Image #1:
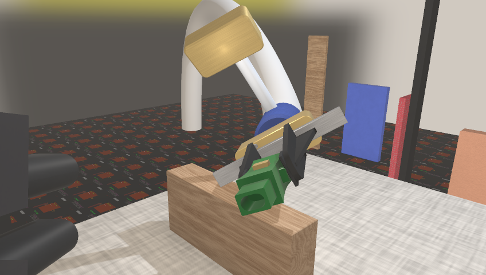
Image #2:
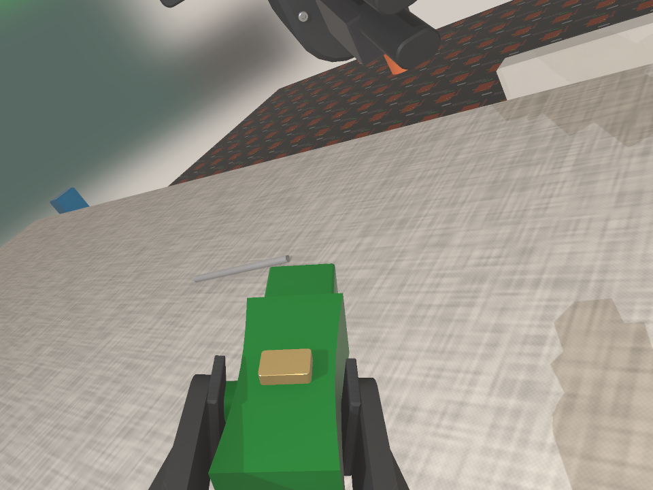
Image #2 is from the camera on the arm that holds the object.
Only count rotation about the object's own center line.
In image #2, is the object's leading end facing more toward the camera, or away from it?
Away
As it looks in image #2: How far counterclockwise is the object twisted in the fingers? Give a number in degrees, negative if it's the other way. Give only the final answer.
+9
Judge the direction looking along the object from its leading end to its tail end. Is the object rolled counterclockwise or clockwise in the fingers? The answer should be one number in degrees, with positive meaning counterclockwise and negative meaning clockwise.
-9
